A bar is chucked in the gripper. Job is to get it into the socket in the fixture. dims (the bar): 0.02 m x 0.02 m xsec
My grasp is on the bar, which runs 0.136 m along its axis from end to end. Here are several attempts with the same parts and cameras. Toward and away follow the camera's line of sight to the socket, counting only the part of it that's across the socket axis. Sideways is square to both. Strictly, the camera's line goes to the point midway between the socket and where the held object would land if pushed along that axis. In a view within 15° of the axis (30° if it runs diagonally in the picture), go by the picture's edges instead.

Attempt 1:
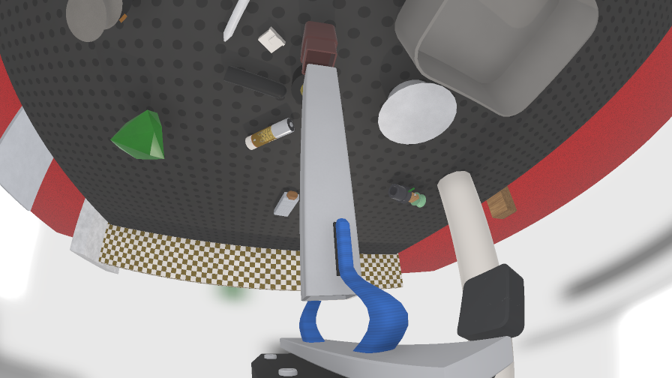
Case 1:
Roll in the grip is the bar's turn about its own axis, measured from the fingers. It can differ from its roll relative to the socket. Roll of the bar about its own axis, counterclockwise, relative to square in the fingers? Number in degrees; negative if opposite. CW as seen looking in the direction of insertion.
9

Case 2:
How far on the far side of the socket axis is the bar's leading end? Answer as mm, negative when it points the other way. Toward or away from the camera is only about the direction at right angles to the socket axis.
0.0

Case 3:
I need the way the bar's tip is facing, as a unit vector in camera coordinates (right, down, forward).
[-0.06, -0.86, 0.51]

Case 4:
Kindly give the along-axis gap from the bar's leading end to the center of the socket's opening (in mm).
20.4 mm

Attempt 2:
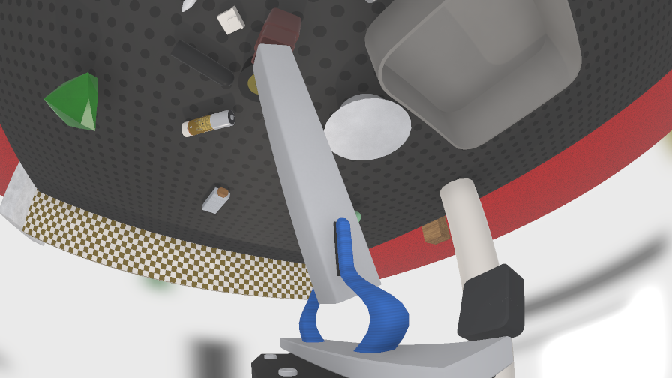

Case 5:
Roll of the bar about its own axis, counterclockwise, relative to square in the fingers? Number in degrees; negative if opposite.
1

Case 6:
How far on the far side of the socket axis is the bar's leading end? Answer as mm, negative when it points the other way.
-3.4

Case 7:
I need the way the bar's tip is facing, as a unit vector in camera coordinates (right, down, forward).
[-0.33, -0.90, 0.30]

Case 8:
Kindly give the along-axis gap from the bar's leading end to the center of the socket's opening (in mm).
10.8 mm

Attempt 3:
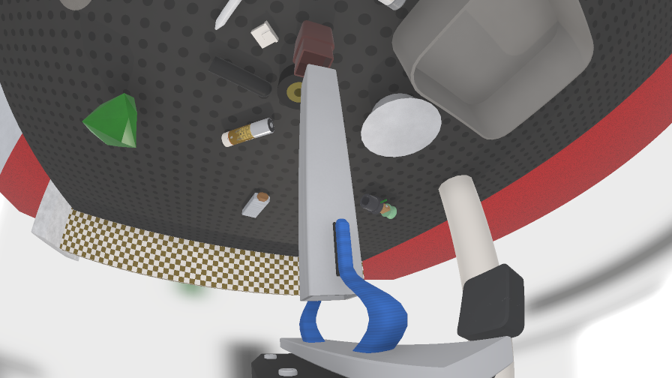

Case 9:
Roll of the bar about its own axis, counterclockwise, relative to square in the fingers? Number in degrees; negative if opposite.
5

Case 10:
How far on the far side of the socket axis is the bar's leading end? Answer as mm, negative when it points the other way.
3.6

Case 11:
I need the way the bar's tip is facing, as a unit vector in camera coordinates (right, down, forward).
[-0.07, -0.86, 0.51]

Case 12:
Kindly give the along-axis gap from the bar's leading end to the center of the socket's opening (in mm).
11.5 mm

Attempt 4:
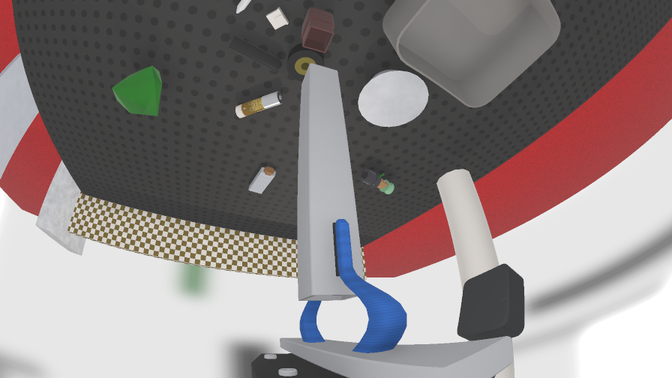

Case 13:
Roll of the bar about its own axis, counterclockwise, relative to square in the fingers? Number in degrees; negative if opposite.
0

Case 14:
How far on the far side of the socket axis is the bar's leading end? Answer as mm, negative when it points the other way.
0.0

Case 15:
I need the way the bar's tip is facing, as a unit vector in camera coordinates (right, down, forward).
[-0.06, -0.86, 0.51]

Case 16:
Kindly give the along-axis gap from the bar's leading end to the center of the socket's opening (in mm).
69.0 mm

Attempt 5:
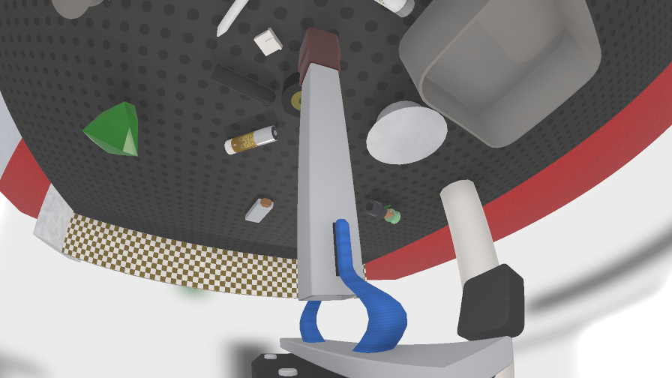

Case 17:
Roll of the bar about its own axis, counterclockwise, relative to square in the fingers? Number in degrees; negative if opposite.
0

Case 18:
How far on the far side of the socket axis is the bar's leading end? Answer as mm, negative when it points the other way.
0.1

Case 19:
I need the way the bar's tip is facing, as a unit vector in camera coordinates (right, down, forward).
[-0.06, -0.86, 0.51]

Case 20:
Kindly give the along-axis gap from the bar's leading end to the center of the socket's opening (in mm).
1.5 mm

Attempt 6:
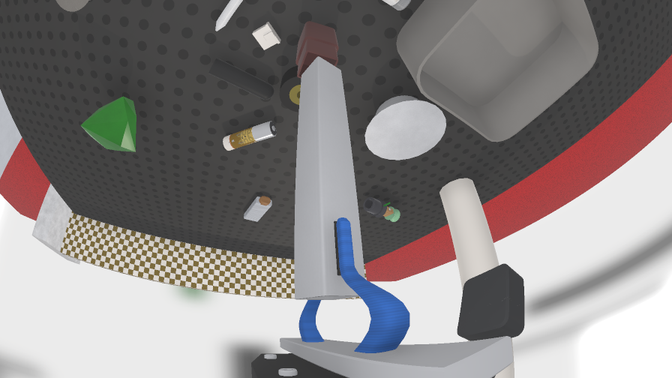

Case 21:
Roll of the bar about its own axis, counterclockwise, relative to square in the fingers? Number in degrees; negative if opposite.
-17

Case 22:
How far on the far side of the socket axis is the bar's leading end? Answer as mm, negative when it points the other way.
0.9

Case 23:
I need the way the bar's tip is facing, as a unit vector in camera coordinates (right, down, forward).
[-0.05, -0.87, 0.49]

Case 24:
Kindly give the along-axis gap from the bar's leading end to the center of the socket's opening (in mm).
6.1 mm

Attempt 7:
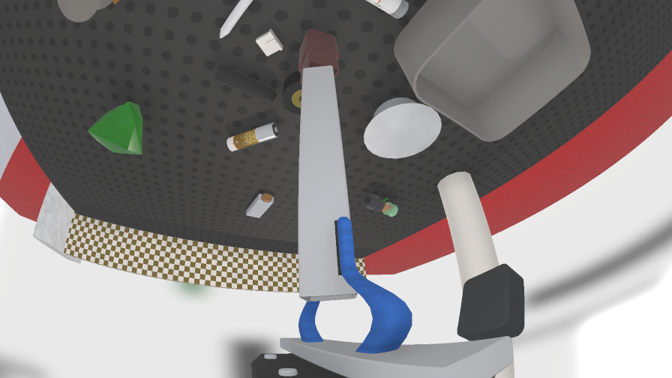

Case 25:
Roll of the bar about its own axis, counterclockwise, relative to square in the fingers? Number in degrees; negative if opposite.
25

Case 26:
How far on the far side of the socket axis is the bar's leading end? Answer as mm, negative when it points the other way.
-5.3

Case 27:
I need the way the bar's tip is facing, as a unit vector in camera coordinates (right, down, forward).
[-0.06, -0.86, 0.51]

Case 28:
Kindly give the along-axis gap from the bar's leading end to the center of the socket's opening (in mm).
10.9 mm

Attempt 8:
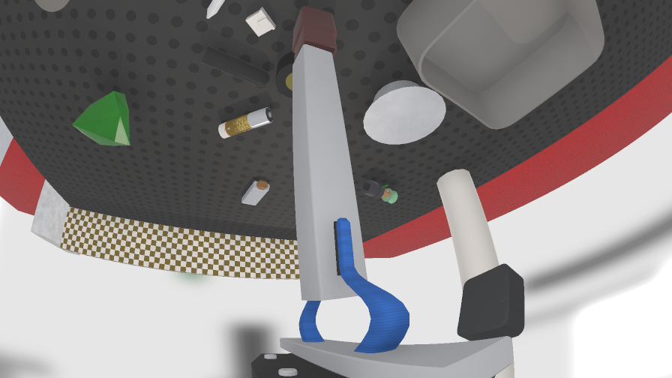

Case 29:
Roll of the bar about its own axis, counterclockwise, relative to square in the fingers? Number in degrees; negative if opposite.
-5

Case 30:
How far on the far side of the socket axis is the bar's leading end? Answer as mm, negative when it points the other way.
-1.1

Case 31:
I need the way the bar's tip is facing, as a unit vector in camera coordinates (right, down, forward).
[-0.10, -0.91, 0.39]

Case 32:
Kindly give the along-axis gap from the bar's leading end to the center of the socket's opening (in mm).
5.2 mm
